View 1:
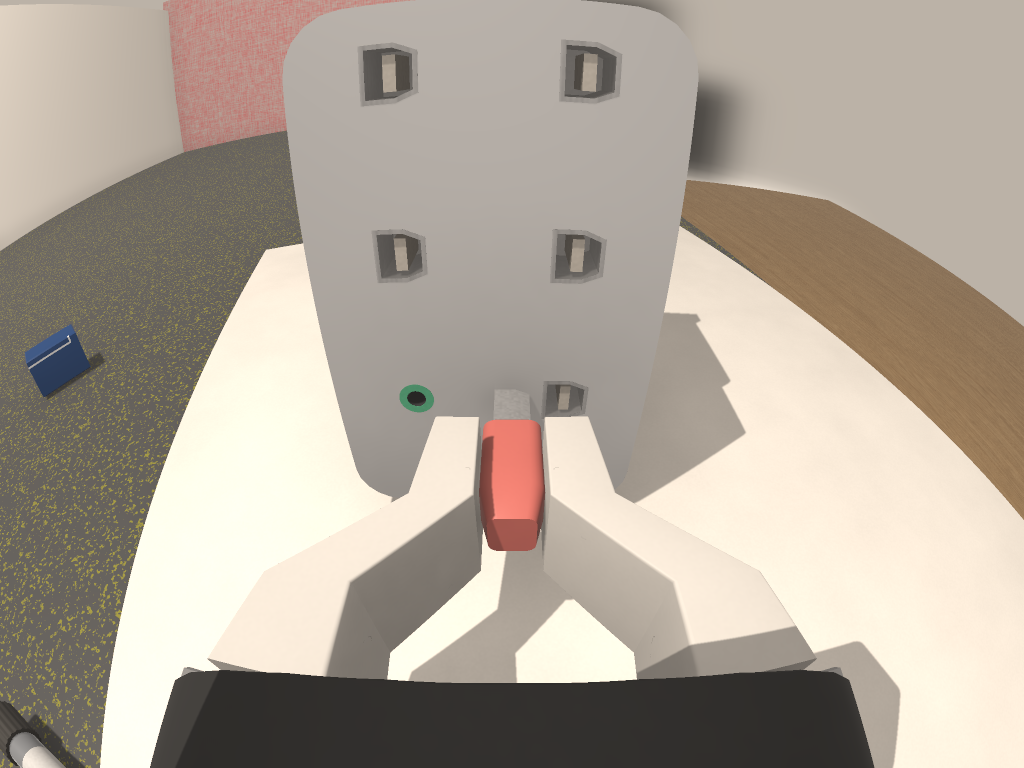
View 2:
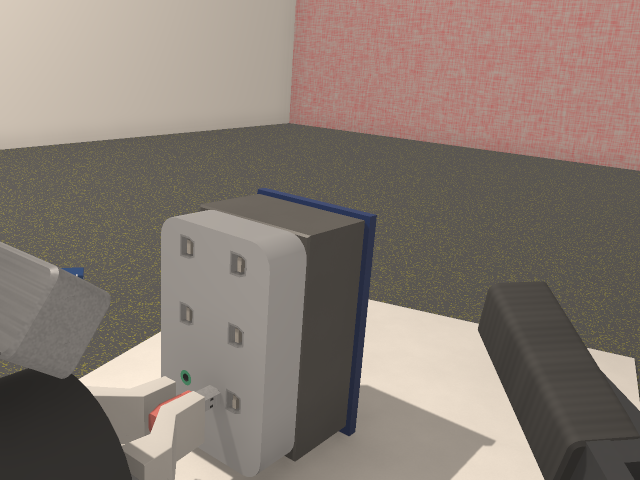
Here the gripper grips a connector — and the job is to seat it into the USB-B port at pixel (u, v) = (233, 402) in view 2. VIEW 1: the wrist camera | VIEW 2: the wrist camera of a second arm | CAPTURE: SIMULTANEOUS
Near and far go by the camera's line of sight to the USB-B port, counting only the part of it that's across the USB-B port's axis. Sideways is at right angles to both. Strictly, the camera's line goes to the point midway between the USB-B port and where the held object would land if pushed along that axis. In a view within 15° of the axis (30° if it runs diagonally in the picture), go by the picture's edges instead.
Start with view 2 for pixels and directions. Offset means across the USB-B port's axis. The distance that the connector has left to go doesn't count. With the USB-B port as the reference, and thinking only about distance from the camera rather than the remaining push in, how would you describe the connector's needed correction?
Closer to the camera
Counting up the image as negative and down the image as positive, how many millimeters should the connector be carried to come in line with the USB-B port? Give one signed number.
+6.6 mm
